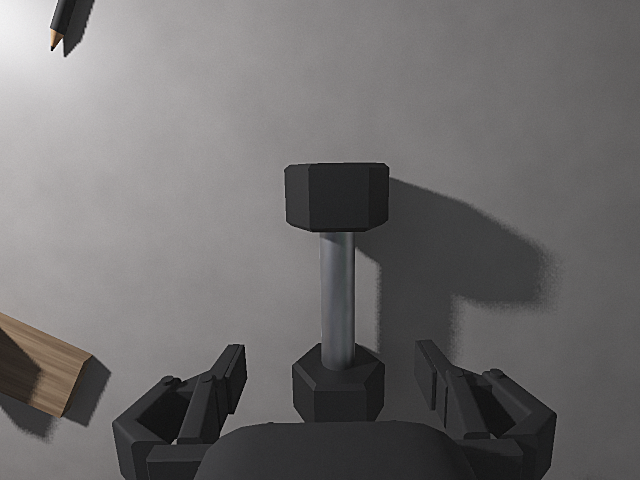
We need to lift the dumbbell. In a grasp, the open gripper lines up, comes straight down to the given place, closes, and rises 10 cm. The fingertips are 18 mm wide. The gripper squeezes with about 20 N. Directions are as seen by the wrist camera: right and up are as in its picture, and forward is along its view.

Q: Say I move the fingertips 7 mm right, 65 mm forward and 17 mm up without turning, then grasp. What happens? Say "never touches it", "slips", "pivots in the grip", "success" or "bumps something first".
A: slips

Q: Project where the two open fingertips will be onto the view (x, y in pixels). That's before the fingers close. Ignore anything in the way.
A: (277, 300) and (397, 297)
